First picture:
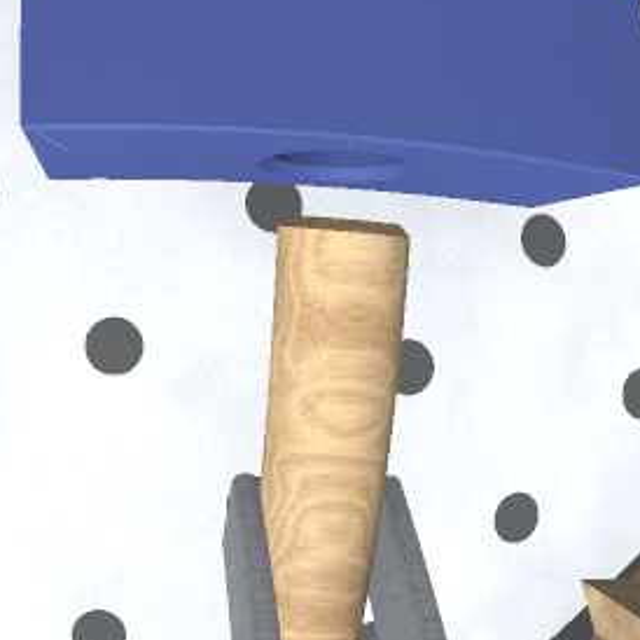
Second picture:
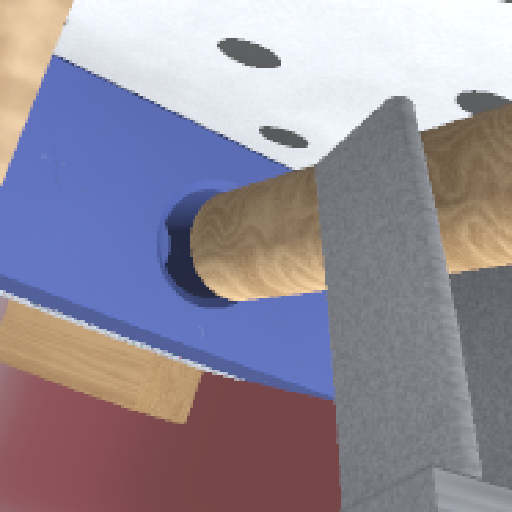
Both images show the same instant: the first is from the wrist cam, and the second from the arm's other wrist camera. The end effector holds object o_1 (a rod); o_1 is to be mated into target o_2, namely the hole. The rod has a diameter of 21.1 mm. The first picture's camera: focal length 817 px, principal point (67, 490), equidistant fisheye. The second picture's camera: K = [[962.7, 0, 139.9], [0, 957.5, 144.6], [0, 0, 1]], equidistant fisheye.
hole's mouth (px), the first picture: (339, 167)
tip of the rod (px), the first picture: (344, 219)
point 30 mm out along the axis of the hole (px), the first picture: (337, 354)
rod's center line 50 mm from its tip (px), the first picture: (318, 519)
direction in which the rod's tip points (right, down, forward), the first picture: [0.01, -0.94, -0.34]
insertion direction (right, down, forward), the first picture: [0.00, -0.98, -0.22]
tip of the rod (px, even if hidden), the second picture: (232, 246)
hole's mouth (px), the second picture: (215, 243)
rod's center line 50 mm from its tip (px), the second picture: (414, 207)
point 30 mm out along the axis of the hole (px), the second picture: (298, 242)
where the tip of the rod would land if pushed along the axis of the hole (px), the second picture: (211, 246)
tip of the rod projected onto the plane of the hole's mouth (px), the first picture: (344, 166)
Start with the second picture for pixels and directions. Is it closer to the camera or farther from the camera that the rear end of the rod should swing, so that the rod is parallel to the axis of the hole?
closer
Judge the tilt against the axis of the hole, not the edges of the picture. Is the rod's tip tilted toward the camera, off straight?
Yes.
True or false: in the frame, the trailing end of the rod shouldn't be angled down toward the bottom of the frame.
False
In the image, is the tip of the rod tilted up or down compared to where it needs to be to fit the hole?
down
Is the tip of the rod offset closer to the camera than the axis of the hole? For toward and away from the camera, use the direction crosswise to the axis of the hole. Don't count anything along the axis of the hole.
yes
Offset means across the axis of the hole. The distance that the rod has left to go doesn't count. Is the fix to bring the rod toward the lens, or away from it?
Away from the lens, 0.9 mm.
